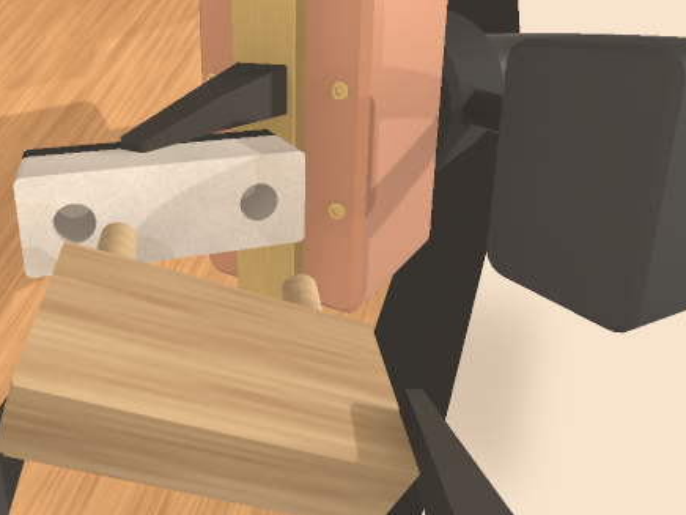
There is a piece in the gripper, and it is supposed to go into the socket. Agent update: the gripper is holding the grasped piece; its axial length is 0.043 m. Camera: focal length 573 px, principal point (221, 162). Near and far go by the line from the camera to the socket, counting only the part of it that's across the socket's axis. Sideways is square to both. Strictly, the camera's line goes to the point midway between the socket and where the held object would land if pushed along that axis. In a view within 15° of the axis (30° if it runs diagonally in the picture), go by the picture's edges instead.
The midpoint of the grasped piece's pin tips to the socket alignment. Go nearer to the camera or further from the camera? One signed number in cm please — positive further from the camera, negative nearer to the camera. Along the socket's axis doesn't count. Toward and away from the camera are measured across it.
-1.08
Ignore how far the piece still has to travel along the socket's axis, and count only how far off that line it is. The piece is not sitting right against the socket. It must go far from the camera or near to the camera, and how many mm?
Near to the camera, by 10.8 mm.
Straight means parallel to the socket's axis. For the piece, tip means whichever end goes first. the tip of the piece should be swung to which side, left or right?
left
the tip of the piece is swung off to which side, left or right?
right
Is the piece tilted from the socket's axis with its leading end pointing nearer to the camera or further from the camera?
nearer
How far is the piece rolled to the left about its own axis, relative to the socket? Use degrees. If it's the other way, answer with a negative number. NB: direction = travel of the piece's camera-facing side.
-20
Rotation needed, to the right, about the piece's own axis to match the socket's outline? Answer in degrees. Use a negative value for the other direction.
-20
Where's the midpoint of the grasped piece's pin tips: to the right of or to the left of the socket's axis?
right
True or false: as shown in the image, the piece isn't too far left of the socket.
True
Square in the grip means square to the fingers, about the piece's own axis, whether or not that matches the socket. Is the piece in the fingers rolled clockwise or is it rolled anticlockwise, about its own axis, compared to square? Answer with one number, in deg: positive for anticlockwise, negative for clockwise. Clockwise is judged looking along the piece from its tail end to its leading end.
-20
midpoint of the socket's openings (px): (170, 212)
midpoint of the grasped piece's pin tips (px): (211, 261)
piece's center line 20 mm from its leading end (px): (211, 336)
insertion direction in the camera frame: [-0.25, -0.26, 0.93]
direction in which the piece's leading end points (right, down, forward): [-0.01, -0.48, 0.88]
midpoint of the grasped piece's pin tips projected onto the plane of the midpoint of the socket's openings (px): (204, 248)
